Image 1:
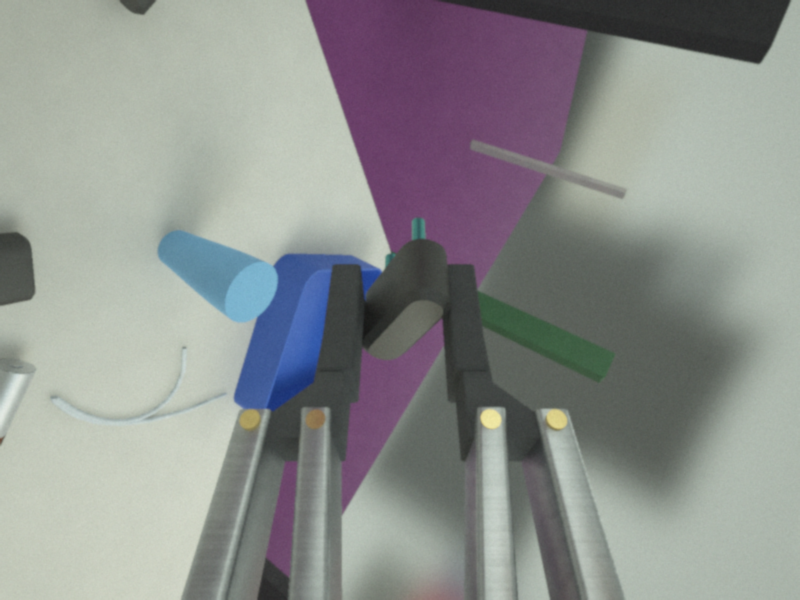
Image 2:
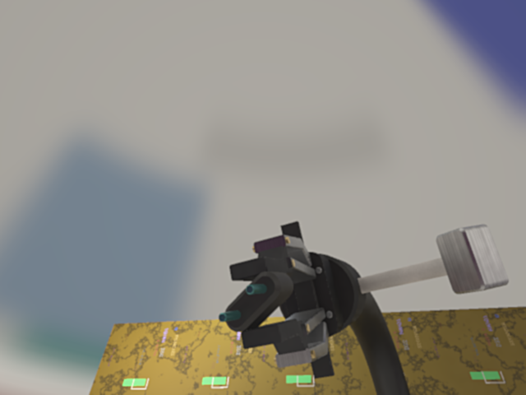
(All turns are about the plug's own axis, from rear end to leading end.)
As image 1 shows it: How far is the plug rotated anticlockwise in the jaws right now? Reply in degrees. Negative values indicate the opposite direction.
-30
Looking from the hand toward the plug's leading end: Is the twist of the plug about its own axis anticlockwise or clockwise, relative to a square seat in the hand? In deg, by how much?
clockwise, 30°
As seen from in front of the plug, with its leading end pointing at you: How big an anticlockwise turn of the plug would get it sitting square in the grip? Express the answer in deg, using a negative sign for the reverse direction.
-30
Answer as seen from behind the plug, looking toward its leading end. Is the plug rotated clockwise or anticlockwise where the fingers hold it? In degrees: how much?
clockwise, 30°
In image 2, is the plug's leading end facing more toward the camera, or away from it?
toward
